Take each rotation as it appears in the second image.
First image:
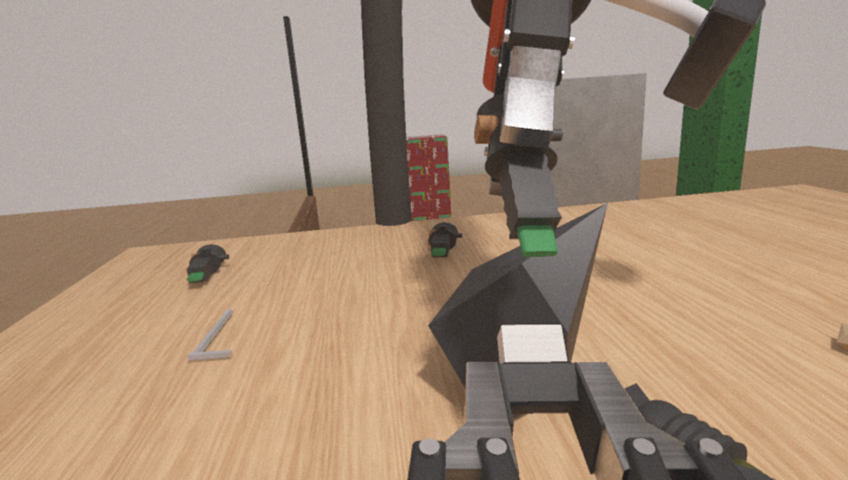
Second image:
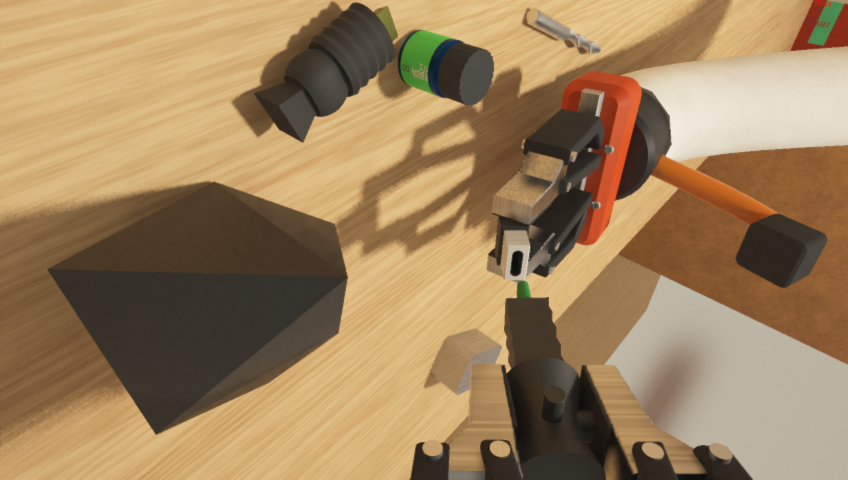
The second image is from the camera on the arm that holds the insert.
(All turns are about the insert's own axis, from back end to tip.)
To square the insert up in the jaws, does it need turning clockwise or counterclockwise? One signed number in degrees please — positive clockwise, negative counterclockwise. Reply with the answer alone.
4
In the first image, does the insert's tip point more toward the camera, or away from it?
toward
